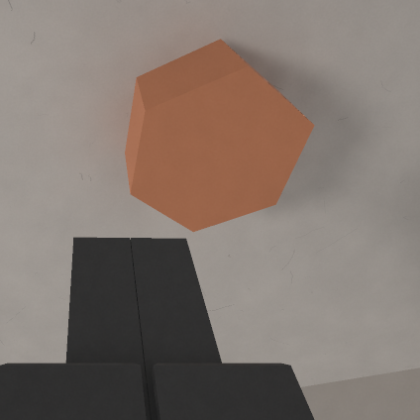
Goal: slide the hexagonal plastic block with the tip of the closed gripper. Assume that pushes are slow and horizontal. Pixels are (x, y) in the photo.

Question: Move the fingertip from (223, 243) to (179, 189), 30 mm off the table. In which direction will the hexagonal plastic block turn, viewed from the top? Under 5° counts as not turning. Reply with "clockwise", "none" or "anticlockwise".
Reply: clockwise
